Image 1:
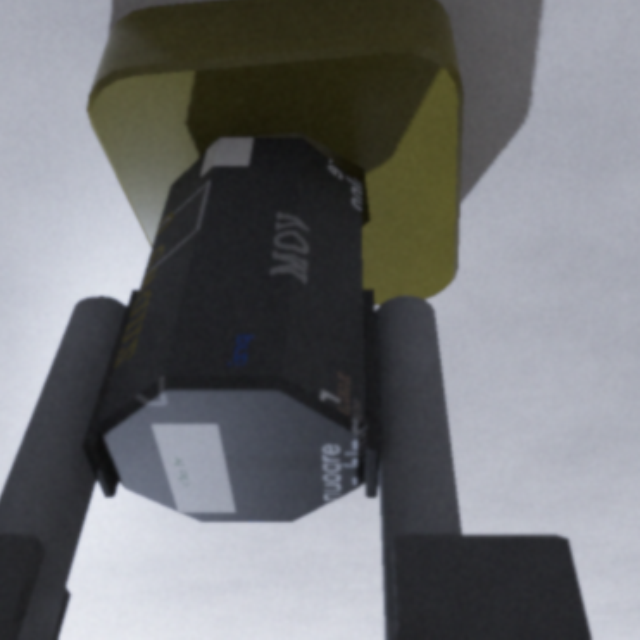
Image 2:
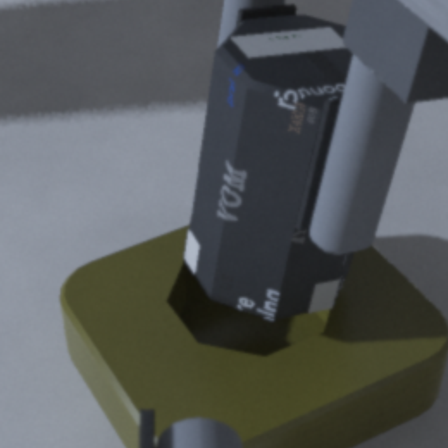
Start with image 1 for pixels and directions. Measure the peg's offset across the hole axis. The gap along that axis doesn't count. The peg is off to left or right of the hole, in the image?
Left
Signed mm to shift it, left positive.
-1 mm
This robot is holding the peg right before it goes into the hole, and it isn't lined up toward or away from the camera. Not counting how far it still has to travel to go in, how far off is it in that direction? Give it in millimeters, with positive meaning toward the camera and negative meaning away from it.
+4 mm
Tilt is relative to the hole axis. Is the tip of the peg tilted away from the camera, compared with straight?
Yes
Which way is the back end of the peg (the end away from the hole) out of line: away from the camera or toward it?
Toward it
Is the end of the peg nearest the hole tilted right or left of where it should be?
right
